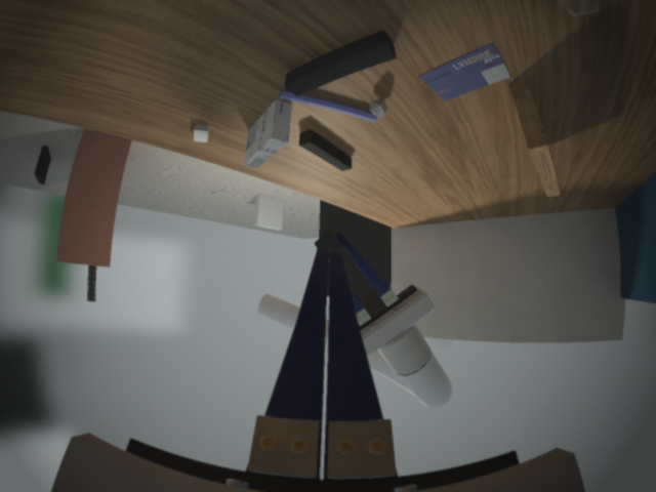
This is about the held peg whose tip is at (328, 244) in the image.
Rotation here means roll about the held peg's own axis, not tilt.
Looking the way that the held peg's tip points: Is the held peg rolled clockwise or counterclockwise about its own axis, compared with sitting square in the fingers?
clockwise
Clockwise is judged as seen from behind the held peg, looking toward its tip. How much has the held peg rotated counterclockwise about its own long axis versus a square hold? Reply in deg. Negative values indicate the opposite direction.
-5
